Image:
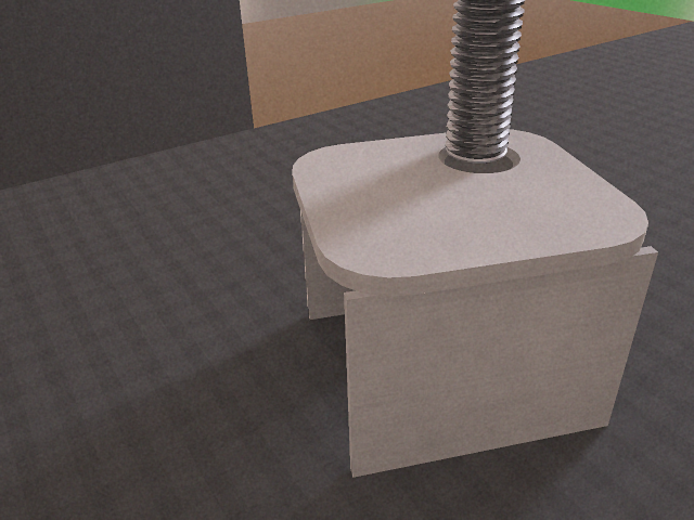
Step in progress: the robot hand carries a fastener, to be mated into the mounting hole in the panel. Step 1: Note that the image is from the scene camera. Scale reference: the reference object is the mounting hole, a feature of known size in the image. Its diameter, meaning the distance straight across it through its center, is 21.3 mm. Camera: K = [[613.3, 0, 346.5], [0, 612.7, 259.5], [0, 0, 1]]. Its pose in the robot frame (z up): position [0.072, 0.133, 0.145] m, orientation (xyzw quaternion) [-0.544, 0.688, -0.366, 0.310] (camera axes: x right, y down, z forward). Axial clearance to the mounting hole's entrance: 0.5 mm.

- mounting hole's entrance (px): (478, 156)
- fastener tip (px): (475, 151)
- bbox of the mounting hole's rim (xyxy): [444, 143, 513, 170]
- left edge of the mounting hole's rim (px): (444, 154)
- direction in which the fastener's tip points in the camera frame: [0.04, 0.82, 0.57]
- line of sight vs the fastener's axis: 65°
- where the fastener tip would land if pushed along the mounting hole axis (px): (475, 152)
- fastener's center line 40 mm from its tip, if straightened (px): (487, 19)
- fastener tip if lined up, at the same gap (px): (479, 155)
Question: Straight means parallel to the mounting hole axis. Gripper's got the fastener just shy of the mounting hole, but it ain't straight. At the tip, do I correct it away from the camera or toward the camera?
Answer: Toward
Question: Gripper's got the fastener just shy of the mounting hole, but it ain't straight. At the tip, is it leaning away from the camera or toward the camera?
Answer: Away
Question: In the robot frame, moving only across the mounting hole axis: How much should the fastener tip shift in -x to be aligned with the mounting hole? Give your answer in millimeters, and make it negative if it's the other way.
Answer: 3
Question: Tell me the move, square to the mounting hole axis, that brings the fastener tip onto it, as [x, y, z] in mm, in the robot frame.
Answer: [-3.1, 0.2, 0.0]
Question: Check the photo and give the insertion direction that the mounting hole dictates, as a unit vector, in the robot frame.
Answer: [0.00, 0.00, -1.00]
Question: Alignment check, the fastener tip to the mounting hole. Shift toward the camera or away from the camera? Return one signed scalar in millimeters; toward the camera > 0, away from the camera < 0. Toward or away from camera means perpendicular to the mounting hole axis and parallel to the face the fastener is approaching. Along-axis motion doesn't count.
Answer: 3
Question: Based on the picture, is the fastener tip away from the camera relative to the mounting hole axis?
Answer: yes
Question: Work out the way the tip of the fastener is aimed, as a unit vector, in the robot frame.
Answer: [0.03, -0.02, -1.00]
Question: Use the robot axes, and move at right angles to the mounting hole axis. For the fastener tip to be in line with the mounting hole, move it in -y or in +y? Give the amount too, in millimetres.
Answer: 0 mm
